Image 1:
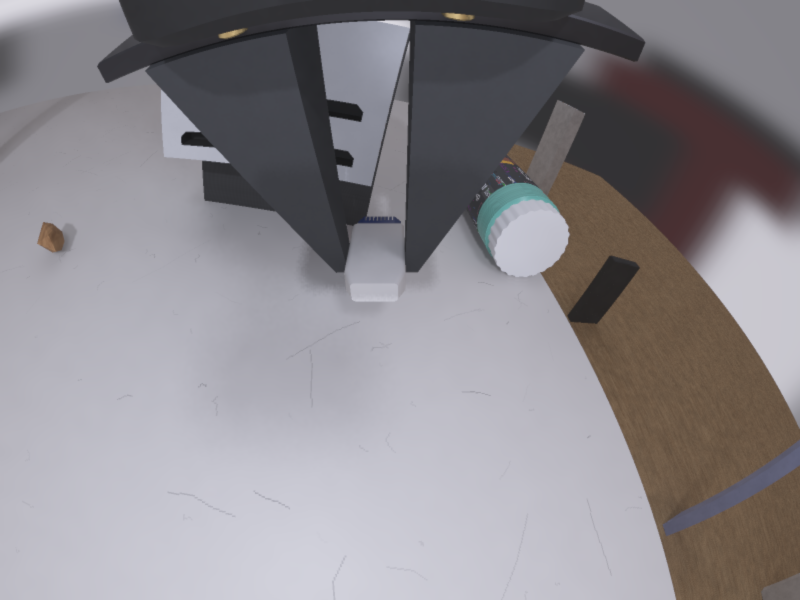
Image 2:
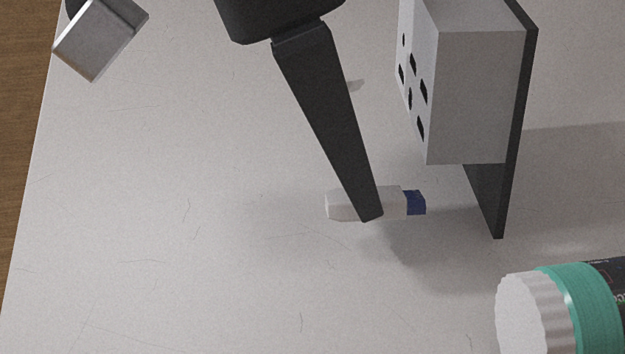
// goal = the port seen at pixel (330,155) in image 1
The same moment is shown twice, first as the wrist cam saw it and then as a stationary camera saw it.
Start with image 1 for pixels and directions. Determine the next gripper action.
Roll the held connector 13 degrees clockwise, as seen from its tail end. Shift the held connector 30.6 mm left and 24.6 mm towards the camera. Then guide it straight in.
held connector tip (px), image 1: [379, 222]
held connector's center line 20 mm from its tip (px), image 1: [377, 246]
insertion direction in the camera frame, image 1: [0.03, -0.68, 0.74]
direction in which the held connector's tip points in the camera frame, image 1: [0.00, -0.68, 0.73]
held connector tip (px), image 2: [421, 200]
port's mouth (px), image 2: [420, 127]
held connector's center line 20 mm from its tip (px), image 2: [383, 202]
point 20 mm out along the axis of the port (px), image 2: [382, 128]
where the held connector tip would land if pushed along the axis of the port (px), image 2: [425, 200]
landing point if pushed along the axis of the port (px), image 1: [379, 220]
